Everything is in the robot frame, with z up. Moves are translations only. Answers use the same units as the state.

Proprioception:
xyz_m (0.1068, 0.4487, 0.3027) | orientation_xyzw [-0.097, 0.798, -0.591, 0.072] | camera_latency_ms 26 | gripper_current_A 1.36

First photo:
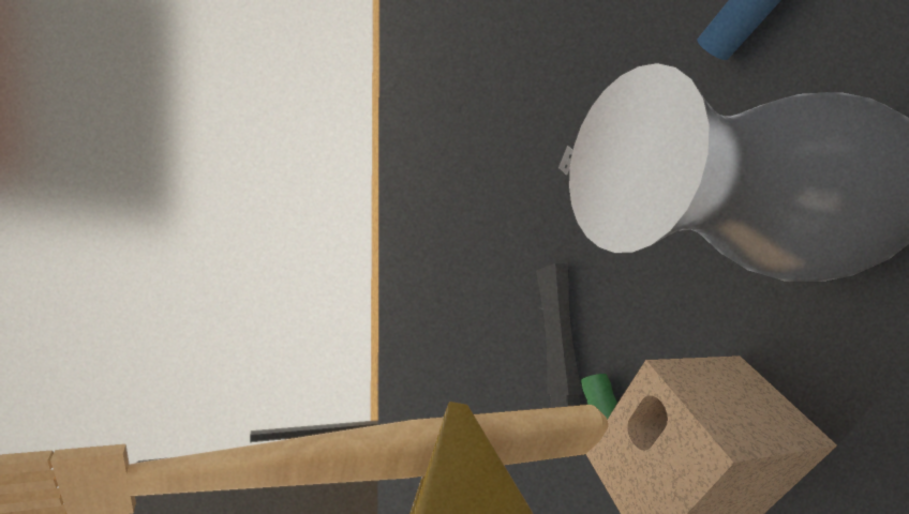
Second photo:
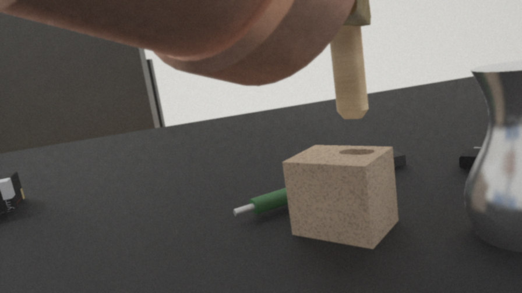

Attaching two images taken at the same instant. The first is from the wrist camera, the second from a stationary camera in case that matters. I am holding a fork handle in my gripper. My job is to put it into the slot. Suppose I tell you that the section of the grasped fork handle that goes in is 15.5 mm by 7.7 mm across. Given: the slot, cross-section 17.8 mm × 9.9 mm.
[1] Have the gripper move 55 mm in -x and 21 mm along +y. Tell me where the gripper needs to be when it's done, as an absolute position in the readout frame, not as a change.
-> (0.0518, 0.4697, 0.3027)
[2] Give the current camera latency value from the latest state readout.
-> 26 ms
